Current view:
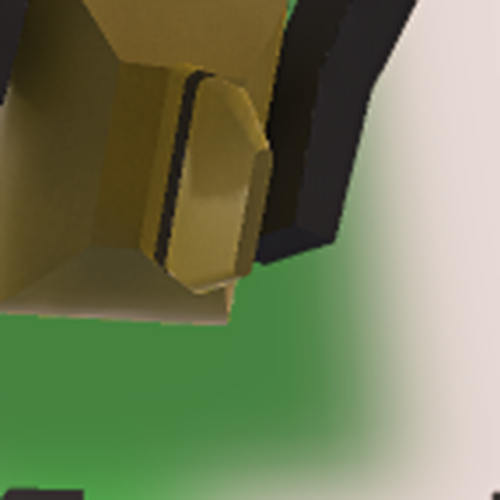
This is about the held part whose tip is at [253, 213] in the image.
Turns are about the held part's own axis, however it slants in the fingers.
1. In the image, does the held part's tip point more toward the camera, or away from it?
toward
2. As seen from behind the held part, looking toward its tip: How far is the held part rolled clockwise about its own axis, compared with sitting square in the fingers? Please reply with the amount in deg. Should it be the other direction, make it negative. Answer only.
15
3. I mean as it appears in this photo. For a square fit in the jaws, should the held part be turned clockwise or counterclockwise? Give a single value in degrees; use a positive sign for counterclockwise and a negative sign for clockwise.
-15
